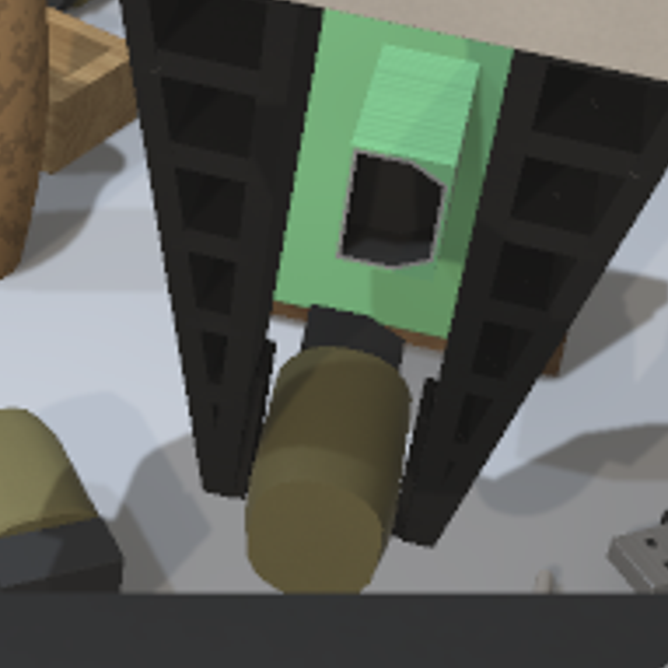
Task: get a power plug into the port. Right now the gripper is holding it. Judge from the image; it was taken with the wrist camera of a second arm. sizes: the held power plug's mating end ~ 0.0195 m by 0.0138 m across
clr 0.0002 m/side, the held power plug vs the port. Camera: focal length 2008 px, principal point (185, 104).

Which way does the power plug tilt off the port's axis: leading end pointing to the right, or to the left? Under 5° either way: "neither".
neither
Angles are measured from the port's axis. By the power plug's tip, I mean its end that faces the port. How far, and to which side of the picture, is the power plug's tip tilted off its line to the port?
3° to the left
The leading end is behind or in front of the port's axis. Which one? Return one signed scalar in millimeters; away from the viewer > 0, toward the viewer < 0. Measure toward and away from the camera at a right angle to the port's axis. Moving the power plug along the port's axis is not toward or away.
-0.9
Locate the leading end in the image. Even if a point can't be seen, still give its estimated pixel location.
(349, 366)
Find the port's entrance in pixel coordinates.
(392, 214)
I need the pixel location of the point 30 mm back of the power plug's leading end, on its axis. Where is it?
(320, 508)
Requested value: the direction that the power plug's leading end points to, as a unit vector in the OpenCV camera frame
[0.19, -0.50, 0.85]
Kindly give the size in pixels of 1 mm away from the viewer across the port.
5.2
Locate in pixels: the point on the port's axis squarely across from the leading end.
(348, 371)
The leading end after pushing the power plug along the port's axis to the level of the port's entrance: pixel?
(393, 209)
